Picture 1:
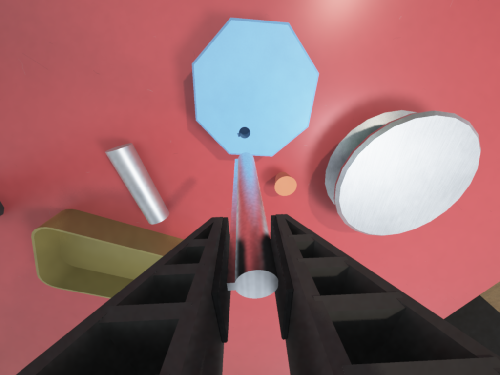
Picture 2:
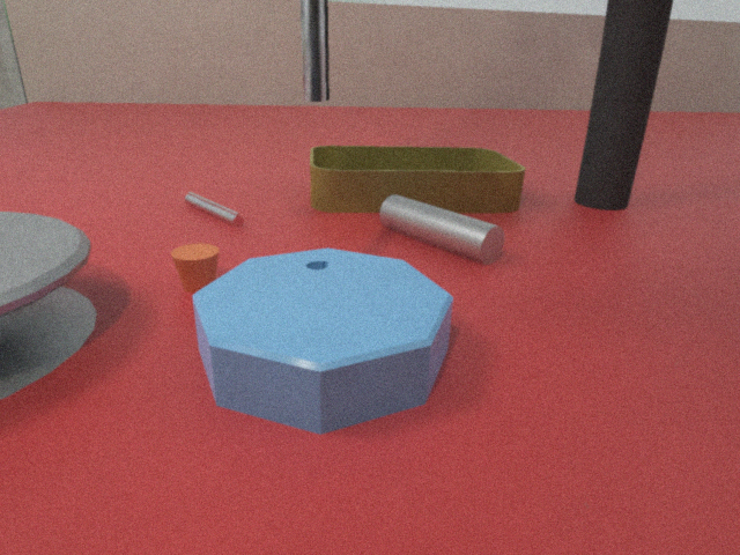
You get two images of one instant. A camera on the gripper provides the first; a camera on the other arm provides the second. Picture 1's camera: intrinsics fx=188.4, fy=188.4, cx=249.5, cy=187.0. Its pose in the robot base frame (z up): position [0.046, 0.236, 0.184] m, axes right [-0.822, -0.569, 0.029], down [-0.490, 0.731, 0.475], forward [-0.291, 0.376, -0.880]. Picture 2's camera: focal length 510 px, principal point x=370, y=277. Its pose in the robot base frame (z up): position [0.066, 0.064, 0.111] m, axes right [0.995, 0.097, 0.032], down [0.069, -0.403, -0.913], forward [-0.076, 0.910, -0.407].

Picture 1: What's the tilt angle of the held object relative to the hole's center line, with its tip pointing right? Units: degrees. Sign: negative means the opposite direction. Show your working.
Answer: Tip at x=246, y=160
50 mm back along its center line: x=251, y=221
If it were straight, that would be at x=247, y=222
The difference has a component of 3.5 px right
At about 3.59 px/mm, that's 3.5 / 3.59 = 1.0 mm
Its tail end leans asin(1.0 / 50) = 1° that way, so its tip points left
So: -1
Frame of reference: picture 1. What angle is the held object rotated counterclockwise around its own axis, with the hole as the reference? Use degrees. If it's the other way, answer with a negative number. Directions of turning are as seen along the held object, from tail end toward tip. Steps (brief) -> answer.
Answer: Across its tip, its midline runs from x=236, y=160 to x=255, y=159
Matched to the hole, that would run from x=237, y=163 to x=255, y=157
So it's rolled about 17° clockwise
So: -17
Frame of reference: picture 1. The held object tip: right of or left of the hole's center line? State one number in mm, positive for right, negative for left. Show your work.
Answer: Tip at x=246, y=160, hole at x=244, y=132
Gap along the axis ≈ 67.6 mm
Pushed straight in, it lands at x=245, y=131
Its miss has a component of 0.6 px right
Scale that way ≈ 1.21 px/mm
Offset = 0.6 / 1.21 = 0.5 mm
So: 0.5
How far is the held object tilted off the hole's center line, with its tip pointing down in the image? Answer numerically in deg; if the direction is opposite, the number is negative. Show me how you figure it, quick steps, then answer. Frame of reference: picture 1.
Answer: Tip at x=246, y=160
50 mm back along its center line: x=251, y=221
If it were straight, that would be at x=247, y=222
The difference has a component of 0.9 px up in the image
At about 2.84 px/mm, that's 0.9 / 2.84 = 0.3 mm
Its tail end leans asin(0.3 / 50) = 0° that way
So: 0
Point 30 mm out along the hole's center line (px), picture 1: x=244, y=142
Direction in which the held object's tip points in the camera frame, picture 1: [-0.05, -0.47, 0.88]
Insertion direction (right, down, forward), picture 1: [-0.03, -0.47, 0.88]
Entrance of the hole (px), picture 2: x=317, y=265
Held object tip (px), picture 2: x=314, y=100
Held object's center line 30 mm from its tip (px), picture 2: x=312, y=10
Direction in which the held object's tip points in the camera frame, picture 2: [-0.02, 0.91, 0.42]
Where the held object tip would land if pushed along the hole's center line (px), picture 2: x=316, y=266
